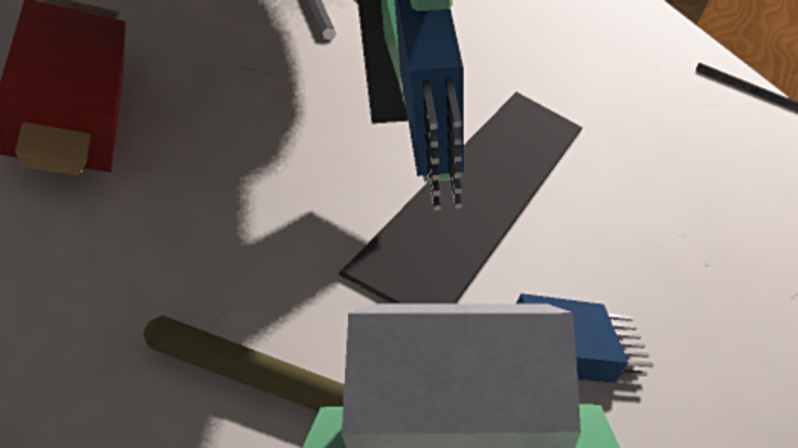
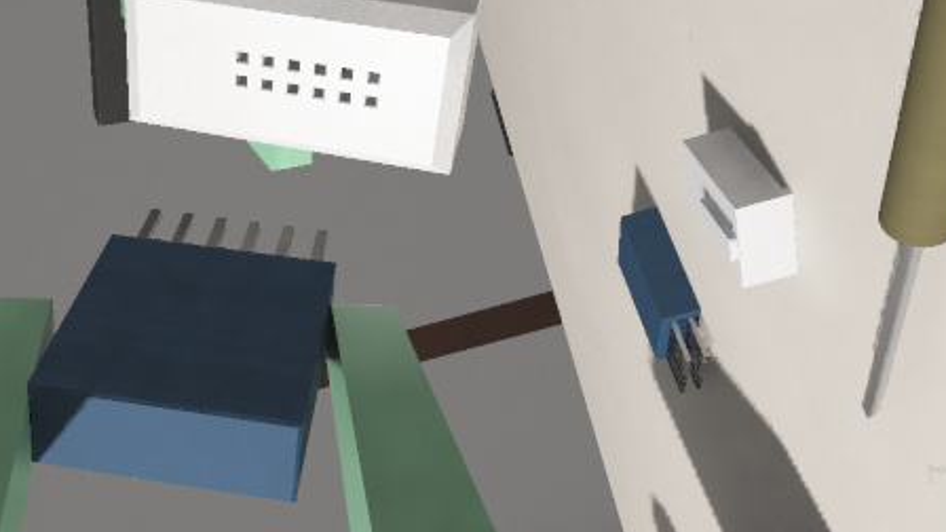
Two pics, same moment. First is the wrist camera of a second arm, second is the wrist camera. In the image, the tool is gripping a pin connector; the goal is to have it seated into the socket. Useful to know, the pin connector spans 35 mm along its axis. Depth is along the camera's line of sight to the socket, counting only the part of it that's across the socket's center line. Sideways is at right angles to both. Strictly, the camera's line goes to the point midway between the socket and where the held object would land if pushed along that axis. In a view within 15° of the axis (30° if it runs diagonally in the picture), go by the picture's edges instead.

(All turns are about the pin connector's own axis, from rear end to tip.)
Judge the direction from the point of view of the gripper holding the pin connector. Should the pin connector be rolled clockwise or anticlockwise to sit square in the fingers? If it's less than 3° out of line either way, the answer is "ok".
ok
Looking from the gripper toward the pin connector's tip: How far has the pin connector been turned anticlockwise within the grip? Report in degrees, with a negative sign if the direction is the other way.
-1
